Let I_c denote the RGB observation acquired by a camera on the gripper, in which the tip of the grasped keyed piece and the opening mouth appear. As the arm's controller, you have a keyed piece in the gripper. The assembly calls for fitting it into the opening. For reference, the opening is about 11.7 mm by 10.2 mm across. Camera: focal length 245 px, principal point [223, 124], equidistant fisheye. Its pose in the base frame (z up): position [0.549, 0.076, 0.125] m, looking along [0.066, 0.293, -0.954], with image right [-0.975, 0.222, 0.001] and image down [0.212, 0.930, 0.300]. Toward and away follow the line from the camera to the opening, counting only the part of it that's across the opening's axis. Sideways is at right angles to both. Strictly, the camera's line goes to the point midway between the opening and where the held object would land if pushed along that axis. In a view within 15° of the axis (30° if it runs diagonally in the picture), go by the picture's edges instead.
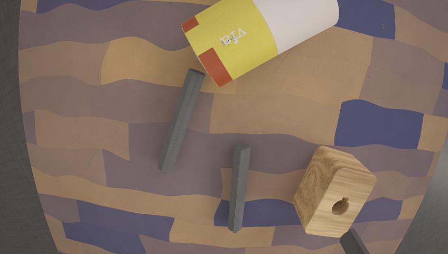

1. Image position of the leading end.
[347, 237]
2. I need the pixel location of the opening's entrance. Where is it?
[340, 208]
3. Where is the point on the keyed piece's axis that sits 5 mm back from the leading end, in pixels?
[351, 244]
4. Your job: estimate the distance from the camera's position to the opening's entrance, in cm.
13.8 cm
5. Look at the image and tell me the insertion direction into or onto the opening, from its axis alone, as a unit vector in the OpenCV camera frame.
[0.00, -0.30, 0.95]
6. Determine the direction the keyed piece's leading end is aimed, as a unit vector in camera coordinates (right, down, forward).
[0.00, -0.30, 0.95]
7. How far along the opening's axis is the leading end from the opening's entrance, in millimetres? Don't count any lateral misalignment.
21.1 mm
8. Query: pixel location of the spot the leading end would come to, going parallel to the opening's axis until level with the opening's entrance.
[332, 211]
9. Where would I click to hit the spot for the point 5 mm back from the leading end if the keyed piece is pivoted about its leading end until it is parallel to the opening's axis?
[351, 244]
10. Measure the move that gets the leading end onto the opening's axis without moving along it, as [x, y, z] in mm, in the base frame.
[-4.7, -0.5, 0.0]
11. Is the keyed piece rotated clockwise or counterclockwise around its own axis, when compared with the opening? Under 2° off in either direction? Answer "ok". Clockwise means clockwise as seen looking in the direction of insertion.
counterclockwise
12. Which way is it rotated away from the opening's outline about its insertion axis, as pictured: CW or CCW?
CCW
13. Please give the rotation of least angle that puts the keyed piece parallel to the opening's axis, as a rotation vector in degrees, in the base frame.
[0, 0, 0]
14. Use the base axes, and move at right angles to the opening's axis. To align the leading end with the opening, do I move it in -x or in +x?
-x
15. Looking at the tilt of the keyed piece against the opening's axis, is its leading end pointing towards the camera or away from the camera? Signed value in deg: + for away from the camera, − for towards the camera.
0
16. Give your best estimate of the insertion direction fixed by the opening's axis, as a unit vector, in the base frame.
[0.00, 0.00, -1.00]
